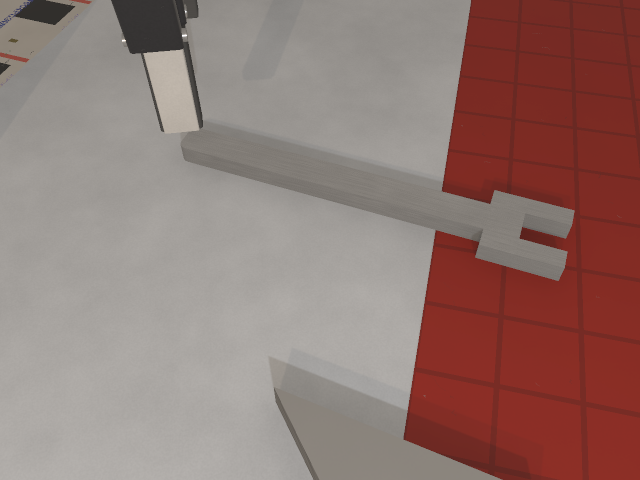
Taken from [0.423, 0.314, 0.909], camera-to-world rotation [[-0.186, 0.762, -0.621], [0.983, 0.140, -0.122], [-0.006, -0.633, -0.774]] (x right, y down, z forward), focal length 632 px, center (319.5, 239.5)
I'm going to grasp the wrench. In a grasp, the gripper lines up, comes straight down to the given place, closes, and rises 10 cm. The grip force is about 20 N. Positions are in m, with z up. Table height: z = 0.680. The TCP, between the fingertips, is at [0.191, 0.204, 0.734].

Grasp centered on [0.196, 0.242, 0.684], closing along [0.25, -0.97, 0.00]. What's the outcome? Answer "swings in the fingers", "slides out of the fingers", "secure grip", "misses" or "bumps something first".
bumps something first
